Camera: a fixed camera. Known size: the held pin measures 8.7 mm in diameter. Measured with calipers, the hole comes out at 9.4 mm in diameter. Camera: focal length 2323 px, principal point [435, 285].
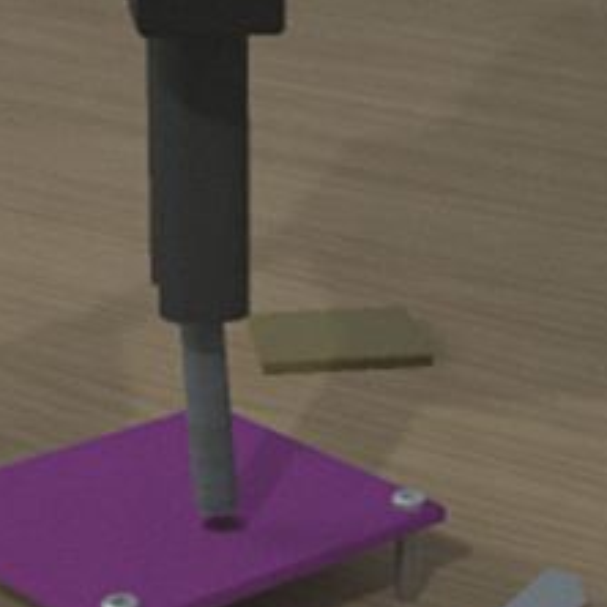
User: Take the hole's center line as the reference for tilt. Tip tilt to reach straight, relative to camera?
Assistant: 4.3° toward the camera.
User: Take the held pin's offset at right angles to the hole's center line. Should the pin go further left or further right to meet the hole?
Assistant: right
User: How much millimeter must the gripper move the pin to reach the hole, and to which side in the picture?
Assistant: 1.9 mm to the right
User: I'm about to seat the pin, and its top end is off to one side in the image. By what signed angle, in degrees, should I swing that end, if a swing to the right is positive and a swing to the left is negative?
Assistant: 3.8°
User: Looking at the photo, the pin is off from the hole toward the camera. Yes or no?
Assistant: Yes
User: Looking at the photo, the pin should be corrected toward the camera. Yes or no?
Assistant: No
